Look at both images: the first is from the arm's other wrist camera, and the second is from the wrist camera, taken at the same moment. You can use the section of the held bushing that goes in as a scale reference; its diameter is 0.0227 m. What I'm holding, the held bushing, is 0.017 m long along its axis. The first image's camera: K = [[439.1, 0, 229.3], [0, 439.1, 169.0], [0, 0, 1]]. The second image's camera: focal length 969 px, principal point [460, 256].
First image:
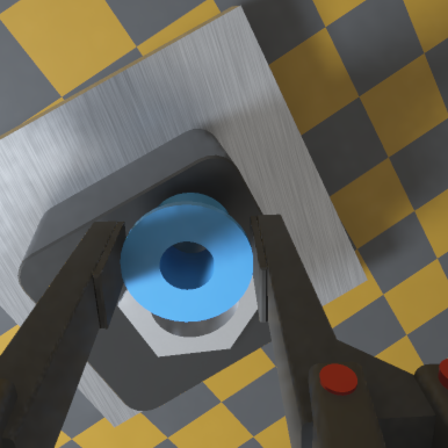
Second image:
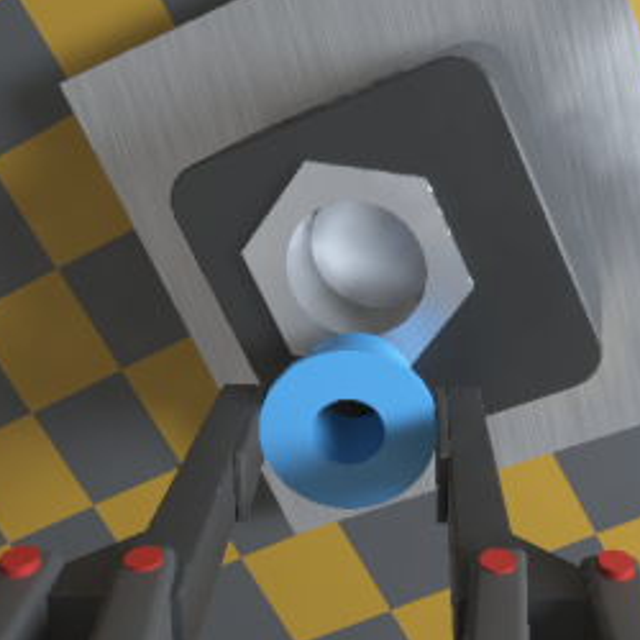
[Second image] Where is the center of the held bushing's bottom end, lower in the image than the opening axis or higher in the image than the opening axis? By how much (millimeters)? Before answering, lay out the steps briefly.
Leading end at [355, 387], opening at [356, 270]
Gap along the axis ≈ 2.1 mm
Pushed straight in, it lands at [357, 382]
Its miss has a component of 112.9 px down in the image
Scale that way ≈ 4.96 px/mm
Offset = 112.9 / 4.96 = 22.8 mm
So: lower, 22.8 mm

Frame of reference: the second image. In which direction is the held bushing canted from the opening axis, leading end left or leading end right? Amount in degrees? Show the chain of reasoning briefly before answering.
Leading end at [355, 387]
10 mm back along its center line: [351, 412]
If it were straight, that would be at [341, 411]
The difference has a component of 9.5 px right
At about 5.44 px/mm, that's 9.5 / 5.44 = 1.7 mm
Its rear end leans asin(1.7 / 10) = 10° that way, so its leading end points left
So: left, 10 deg
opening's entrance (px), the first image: [196, 299]
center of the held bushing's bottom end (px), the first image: [191, 232]
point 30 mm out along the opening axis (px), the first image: [214, 377]
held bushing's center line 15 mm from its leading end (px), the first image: [187, 261]
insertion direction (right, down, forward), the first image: [-0.21, -0.32, 0.92]
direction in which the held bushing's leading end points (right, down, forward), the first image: [-0.03, -0.32, 0.95]
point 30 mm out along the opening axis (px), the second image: [310, 330]
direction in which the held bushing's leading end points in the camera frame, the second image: [-0.04, -0.32, 0.95]
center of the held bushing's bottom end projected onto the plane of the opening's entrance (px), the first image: [190, 228]

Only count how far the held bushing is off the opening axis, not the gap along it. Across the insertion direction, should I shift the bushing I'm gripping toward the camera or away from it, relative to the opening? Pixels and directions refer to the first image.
I should shift it away from the camera.

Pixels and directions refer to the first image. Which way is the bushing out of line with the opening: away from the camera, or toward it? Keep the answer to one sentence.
It is out of line toward the camera.
